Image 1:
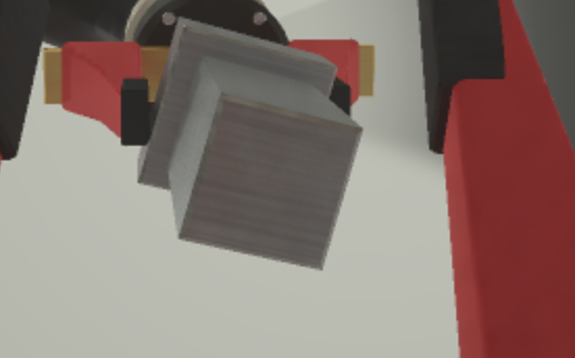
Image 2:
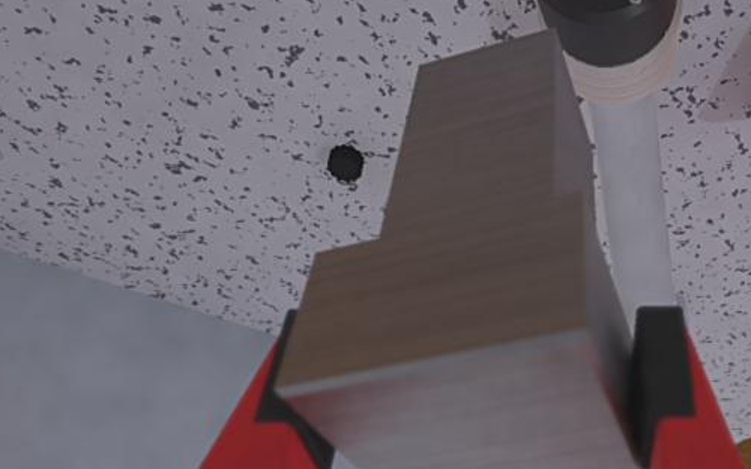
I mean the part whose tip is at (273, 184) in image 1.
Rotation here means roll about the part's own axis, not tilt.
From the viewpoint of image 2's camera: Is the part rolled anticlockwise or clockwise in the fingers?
Anticlockwise
